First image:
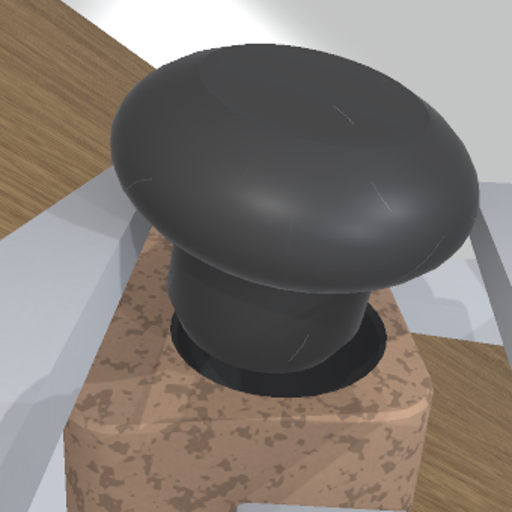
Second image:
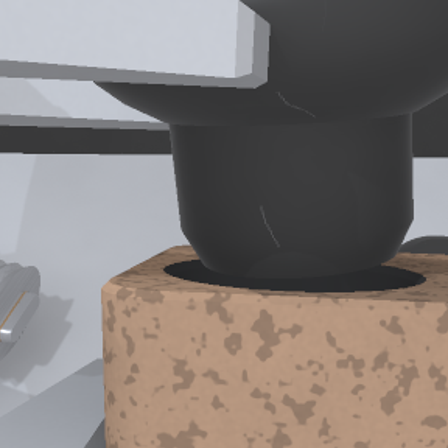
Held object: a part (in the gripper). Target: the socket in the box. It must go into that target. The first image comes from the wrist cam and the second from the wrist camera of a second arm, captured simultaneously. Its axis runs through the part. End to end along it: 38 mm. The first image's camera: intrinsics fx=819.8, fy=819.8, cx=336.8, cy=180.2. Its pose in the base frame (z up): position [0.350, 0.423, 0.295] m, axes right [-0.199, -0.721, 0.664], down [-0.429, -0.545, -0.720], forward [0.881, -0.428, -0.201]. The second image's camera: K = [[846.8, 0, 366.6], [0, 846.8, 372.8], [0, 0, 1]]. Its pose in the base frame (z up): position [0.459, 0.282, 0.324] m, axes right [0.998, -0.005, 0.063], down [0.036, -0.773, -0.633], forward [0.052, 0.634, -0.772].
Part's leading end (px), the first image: (261, 314)
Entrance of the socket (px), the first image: (279, 326)
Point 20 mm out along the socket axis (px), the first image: (290, 213)
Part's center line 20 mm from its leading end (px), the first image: (288, 206)
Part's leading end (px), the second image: (300, 253)
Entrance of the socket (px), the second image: (296, 272)
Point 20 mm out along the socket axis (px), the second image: (301, 111)
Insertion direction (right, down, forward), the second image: [-0.05, 0.97, 0.24]
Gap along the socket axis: 2.1 mm
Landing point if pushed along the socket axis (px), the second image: (300, 269)
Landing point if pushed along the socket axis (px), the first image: (260, 325)
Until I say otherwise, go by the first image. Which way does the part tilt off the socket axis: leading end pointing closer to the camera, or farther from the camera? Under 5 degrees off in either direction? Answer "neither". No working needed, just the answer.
neither
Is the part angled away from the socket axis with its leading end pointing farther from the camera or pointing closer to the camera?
Farther
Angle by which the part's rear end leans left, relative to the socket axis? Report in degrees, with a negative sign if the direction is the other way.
-7.6
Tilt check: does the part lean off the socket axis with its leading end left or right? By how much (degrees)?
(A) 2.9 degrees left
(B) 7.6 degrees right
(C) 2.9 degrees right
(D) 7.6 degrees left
D
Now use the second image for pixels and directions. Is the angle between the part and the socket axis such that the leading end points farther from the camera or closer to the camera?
Farther
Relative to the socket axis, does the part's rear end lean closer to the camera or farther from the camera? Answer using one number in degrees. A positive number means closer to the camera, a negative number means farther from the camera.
6.6
